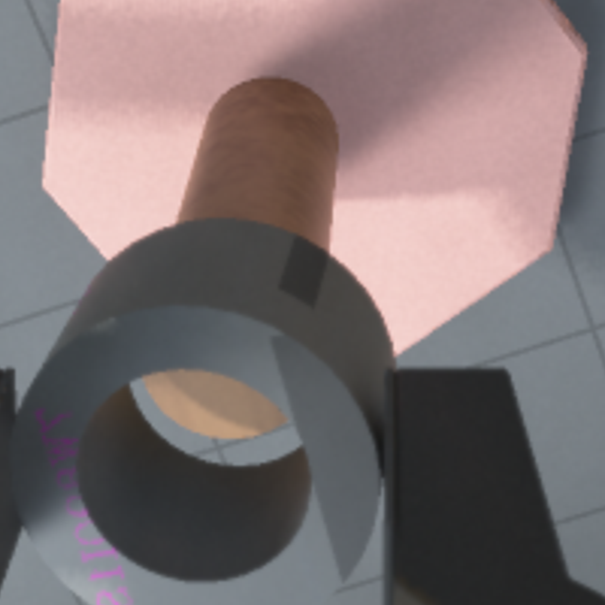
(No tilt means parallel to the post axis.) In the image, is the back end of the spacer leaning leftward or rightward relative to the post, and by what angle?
Leftward, 5°

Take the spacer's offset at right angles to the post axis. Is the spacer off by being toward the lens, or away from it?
Toward the lens, 5.4 mm.
